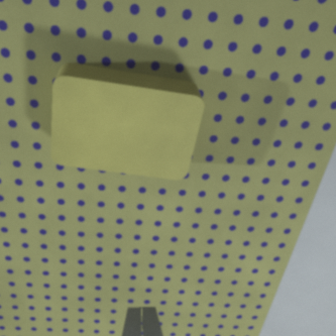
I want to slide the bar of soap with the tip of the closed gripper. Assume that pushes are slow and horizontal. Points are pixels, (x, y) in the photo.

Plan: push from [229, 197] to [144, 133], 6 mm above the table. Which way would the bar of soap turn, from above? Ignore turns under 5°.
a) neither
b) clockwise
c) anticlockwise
a
